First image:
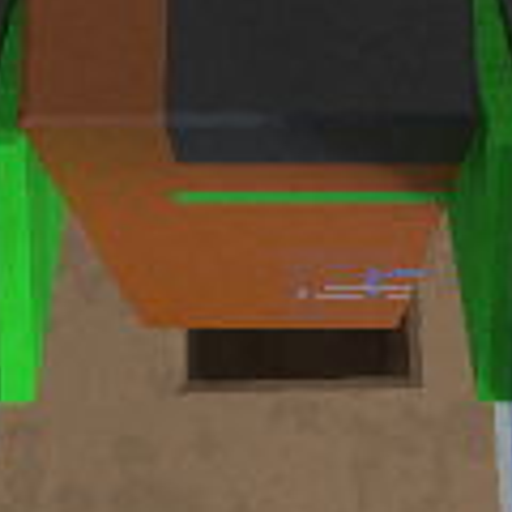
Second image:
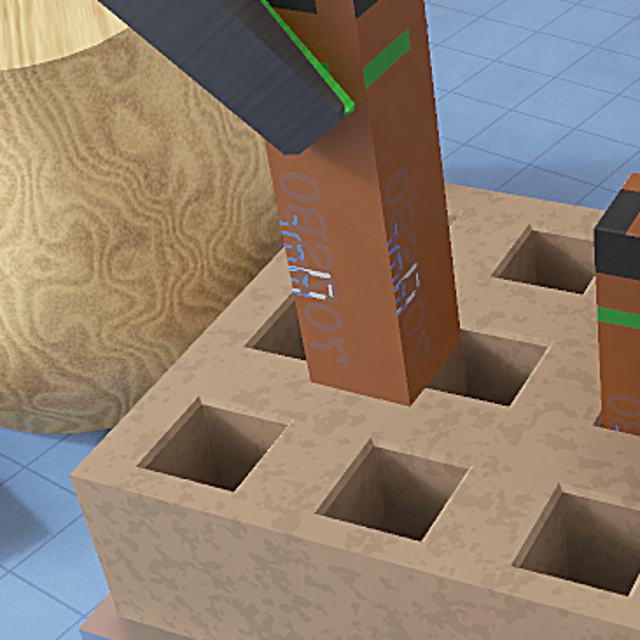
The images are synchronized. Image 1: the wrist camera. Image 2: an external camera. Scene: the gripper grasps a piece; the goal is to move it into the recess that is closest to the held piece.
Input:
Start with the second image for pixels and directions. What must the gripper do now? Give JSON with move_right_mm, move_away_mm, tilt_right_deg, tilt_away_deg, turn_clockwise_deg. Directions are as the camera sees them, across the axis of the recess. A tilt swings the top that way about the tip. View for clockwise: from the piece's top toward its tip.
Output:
{"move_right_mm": -2.3, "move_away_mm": -1.5, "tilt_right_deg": 0, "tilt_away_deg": -1, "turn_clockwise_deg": -1}
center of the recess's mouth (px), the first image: (295,263)
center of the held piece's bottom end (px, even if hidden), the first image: (271,202)
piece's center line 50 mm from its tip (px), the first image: (261,77)
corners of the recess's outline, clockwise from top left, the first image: (183,155), (400,150), (411,376), (185,381)
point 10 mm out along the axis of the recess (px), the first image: (296,249)
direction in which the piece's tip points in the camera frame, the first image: [0.02, 0.37, 0.93]
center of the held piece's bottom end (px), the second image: (387,363)
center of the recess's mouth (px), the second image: (396,487)
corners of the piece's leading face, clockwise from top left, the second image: (366,322), (458,343), (409,406), (314,383)
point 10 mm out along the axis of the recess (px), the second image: (390,451)
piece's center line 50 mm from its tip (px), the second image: (353,136)
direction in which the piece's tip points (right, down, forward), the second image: [0.06, 0.79, 0.61]
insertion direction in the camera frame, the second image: [0.06, 0.78, 0.63]
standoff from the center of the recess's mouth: 31 mm
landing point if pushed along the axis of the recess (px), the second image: (406,481)
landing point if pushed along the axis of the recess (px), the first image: (270,253)
